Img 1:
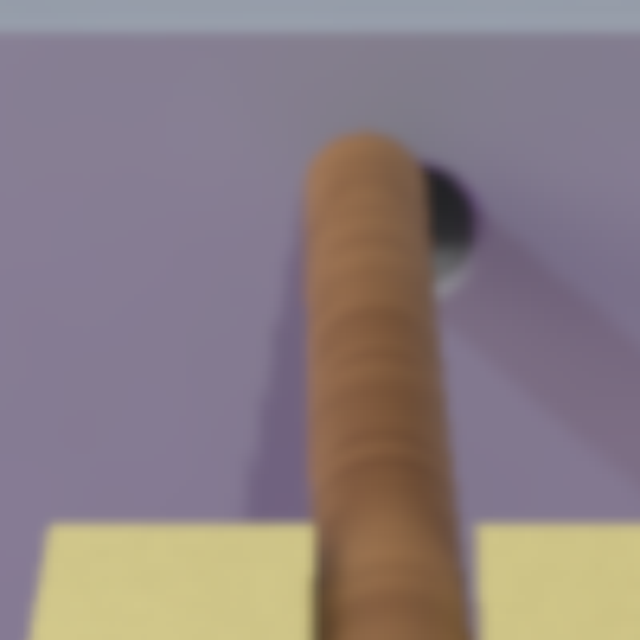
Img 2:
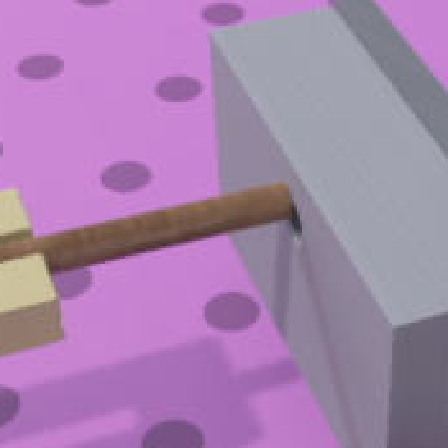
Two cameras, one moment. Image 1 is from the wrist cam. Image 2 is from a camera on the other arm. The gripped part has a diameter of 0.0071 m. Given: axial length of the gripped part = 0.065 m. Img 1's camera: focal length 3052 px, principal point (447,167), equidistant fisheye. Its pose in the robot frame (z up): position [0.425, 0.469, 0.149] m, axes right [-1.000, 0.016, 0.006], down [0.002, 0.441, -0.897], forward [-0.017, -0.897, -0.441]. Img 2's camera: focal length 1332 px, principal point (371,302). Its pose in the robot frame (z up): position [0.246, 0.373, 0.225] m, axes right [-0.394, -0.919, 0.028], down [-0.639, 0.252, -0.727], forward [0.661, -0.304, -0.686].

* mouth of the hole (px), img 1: (407,232)
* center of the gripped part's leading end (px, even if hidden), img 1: (364,184)
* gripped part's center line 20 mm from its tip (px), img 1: (373,338)
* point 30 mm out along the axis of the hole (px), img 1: (410,503)
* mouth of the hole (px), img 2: (293,221)
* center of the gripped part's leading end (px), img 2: (286,199)
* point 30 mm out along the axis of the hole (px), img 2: (136,260)
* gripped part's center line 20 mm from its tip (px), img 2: (183,223)
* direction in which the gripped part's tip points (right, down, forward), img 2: [0.90, -0.24, 0.36]
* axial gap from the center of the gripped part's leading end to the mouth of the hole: 0.3 mm
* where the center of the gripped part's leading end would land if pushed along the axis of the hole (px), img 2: (288,199)
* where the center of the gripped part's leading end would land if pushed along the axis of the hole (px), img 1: (364,182)
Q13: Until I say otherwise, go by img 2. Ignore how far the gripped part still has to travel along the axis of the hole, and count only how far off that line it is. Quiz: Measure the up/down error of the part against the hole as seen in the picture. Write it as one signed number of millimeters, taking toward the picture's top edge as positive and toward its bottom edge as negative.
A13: +4.2 mm
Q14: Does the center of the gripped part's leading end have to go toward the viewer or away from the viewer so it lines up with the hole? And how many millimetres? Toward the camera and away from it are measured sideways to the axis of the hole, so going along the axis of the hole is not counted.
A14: 0.3 mm away
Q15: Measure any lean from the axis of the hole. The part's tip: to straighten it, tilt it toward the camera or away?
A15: Toward, by 3.1°.
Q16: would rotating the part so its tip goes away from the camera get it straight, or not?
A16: no
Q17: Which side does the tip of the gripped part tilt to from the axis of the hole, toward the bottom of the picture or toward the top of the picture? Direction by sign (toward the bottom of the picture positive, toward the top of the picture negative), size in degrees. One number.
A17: 0.6
